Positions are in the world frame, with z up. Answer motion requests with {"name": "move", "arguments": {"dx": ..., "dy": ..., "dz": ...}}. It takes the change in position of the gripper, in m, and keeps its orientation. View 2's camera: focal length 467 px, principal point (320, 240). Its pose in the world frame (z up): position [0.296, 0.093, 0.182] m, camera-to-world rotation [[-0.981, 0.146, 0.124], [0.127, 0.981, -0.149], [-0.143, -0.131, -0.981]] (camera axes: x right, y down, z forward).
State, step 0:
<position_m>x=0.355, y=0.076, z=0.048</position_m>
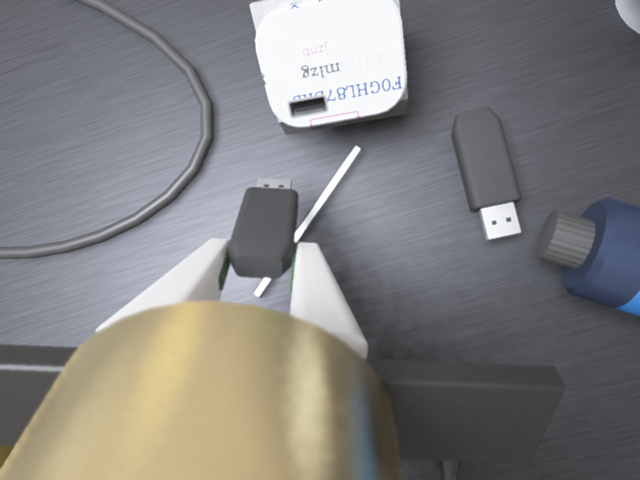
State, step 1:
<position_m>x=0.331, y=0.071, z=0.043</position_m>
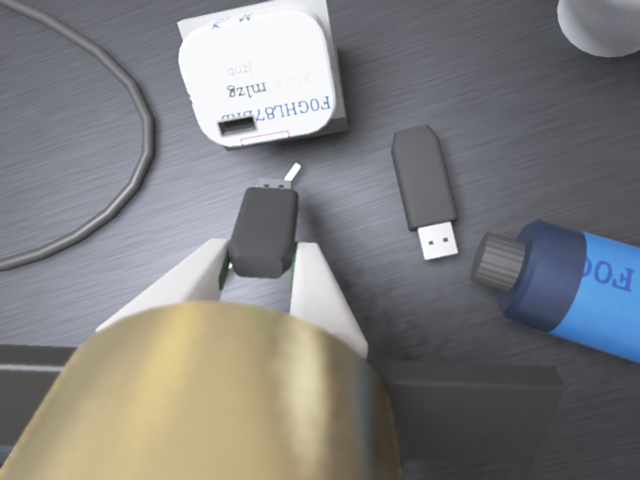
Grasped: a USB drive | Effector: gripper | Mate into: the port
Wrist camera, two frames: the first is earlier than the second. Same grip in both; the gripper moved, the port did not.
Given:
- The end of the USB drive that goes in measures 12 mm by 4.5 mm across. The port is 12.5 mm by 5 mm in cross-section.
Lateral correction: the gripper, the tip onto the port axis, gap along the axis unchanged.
{"name": "move", "arguments": {"dx": 0.008, "dy": -0.018, "dz": 0.015}}
